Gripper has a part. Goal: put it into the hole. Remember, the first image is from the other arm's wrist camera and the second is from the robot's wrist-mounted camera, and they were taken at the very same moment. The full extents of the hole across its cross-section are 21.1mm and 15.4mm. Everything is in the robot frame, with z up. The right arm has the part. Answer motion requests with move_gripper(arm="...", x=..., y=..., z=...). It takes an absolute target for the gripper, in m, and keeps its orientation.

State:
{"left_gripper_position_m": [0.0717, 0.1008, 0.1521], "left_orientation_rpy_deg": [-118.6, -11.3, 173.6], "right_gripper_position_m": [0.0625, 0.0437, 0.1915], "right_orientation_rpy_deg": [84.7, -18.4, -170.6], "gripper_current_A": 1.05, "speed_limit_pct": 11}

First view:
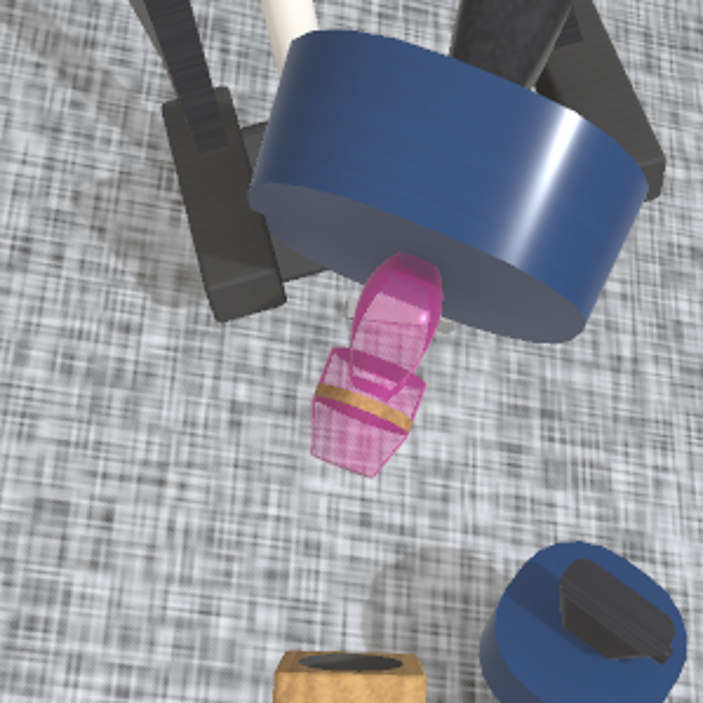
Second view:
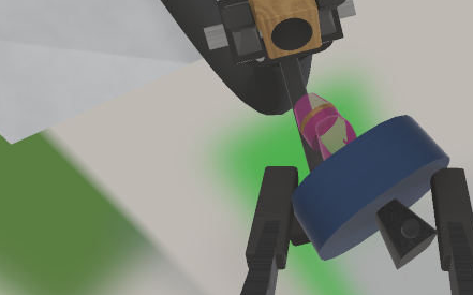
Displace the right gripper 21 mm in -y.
move_gripper(arm="right", x=0.0625, y=0.0227, z=0.1915)
